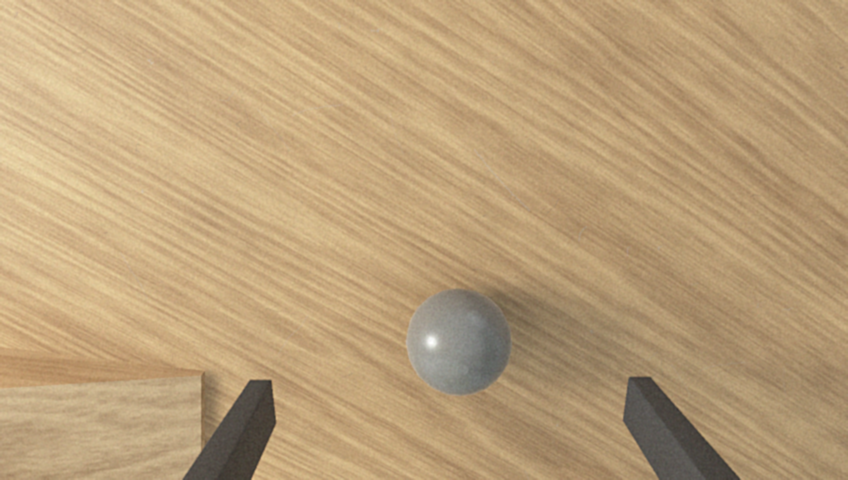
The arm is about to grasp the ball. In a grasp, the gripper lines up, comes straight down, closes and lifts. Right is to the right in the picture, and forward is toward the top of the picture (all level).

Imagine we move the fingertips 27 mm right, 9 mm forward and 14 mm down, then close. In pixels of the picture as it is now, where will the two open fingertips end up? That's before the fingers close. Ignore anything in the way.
[375, 347] and [698, 344]

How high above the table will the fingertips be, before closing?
19 mm

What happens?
It's held firmly, and lifts cleanly.

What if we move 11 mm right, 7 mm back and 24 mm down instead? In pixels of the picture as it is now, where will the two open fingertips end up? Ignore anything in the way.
[332, 376] and [627, 374]

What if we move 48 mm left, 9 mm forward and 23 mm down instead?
[140, 334] and [447, 331]
